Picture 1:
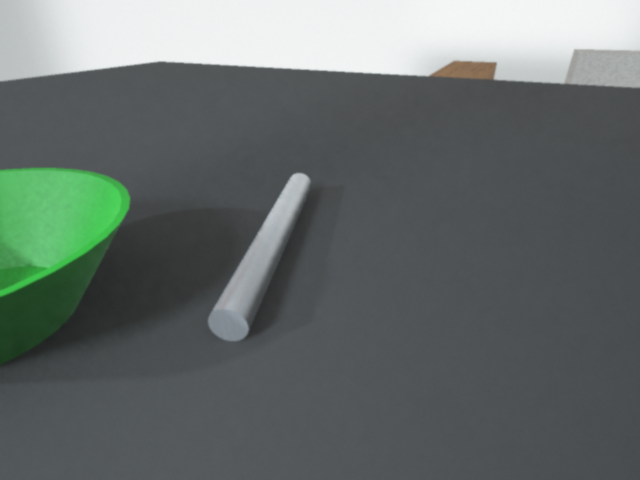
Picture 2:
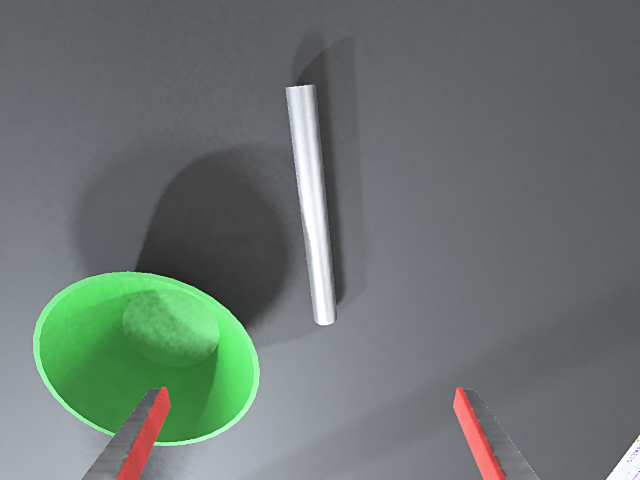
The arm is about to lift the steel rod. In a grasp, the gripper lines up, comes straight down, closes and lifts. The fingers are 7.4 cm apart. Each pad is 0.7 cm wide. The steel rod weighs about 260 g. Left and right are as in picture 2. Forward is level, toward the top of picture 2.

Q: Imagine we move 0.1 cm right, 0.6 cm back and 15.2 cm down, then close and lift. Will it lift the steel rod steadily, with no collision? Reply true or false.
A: true

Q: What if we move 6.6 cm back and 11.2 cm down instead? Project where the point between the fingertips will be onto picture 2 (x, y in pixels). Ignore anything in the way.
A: [314, 332]

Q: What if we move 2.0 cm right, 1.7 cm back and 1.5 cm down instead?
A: [377, 400]
